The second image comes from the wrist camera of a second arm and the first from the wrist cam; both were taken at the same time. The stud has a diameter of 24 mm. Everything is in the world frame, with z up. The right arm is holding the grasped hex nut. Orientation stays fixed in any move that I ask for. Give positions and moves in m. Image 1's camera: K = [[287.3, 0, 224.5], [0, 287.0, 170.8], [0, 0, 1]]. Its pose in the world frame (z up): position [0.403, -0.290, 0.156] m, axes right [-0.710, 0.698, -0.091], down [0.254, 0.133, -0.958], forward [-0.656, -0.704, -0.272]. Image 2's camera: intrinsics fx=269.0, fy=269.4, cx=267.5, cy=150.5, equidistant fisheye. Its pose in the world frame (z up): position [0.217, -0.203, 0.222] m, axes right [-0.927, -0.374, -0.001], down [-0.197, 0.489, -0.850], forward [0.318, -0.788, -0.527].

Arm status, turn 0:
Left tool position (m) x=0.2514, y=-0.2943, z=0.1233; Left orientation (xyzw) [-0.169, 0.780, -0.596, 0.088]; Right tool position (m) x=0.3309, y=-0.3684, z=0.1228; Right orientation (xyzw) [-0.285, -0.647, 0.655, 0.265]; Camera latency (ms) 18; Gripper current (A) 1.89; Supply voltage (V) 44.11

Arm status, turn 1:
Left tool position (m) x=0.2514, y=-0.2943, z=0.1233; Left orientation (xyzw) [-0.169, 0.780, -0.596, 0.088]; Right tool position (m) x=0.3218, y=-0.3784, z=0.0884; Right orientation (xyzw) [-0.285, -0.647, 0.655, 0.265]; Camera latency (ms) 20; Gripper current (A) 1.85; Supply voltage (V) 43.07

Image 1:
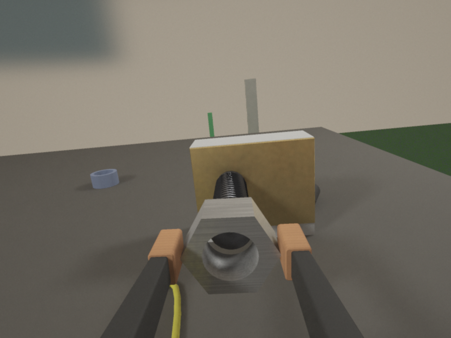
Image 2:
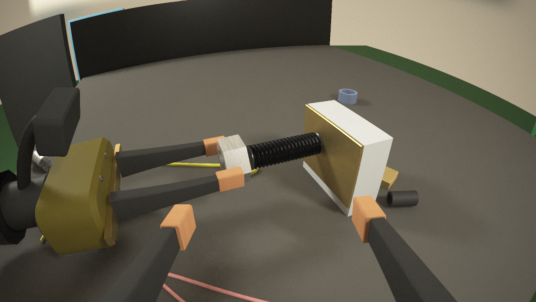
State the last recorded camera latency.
20 ms
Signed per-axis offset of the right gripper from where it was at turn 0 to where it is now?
x=-0.0091, y=-0.0100, z=-0.0344
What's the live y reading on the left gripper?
-0.2943
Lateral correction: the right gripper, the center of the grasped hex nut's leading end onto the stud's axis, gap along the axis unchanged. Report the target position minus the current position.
x=-0.0001, y=0.0001, z=-0.0011
